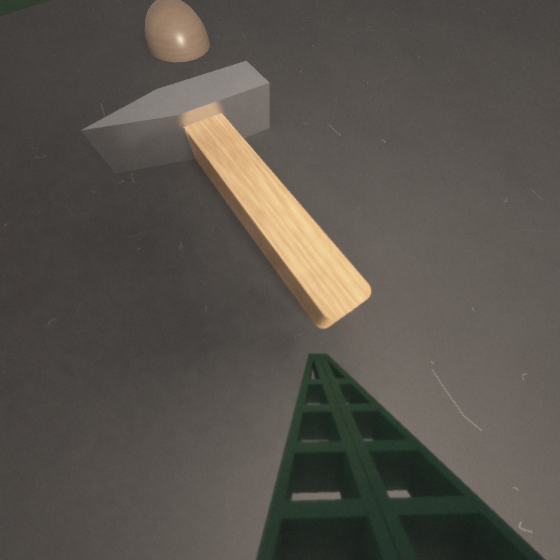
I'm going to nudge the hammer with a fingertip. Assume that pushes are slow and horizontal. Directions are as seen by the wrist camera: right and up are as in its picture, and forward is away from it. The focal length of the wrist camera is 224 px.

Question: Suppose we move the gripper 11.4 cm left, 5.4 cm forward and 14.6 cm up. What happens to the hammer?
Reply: It slides, and turns clockwise by about 25° (seen from above).

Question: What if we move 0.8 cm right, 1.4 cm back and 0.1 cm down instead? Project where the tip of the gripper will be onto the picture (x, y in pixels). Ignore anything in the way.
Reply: (345, 375)

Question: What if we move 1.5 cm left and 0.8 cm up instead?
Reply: (281, 338)

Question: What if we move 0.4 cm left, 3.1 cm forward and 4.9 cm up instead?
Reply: (301, 252)

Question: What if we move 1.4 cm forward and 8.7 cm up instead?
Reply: (312, 169)

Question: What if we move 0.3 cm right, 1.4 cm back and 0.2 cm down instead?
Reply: (331, 375)
